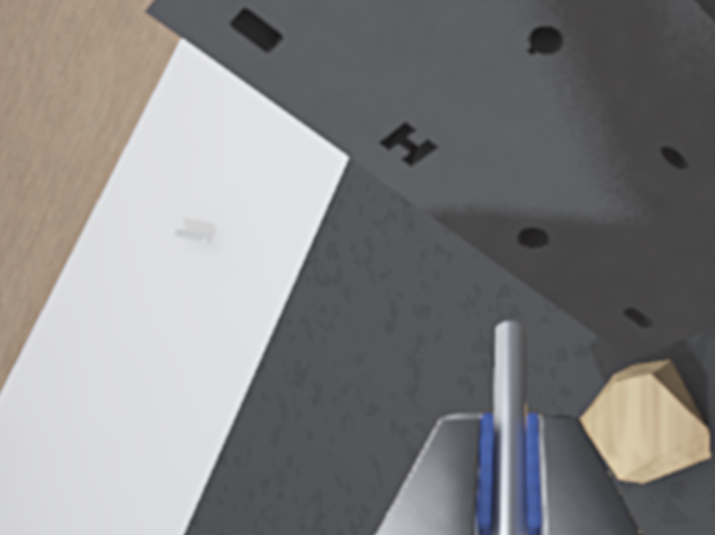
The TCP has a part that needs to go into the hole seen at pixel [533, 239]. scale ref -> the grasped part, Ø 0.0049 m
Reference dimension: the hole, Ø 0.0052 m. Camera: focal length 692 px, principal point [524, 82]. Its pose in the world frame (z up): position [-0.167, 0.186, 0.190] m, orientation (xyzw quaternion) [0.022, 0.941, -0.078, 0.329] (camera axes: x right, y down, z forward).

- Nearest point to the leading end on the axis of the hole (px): [529, 276]

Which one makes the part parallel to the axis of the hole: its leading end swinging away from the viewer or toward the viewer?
Away

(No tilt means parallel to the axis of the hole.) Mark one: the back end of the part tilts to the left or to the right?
right

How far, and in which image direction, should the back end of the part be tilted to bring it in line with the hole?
7° to the left
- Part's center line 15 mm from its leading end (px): [510, 416]
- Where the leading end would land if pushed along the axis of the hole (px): [515, 287]

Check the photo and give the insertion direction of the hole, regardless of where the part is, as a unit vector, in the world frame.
[0.36, -0.72, -0.59]
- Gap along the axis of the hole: 7.5 mm

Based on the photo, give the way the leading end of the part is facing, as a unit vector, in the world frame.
[0.41, -0.77, -0.49]

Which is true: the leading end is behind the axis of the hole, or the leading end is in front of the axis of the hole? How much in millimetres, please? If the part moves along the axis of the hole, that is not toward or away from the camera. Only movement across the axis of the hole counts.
Behind, 13.5 mm

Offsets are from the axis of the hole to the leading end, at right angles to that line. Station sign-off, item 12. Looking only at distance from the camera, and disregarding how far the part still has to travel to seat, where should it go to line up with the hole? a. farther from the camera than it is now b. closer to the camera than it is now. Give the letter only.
b

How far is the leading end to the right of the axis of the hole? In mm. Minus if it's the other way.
-1.9

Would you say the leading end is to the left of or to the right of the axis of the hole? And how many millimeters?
Left, 1.9 mm
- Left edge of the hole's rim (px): [517, 237]
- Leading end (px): [511, 325]
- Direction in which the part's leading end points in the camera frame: [-0.01, -0.66, 0.75]
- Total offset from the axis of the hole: 13.6 mm
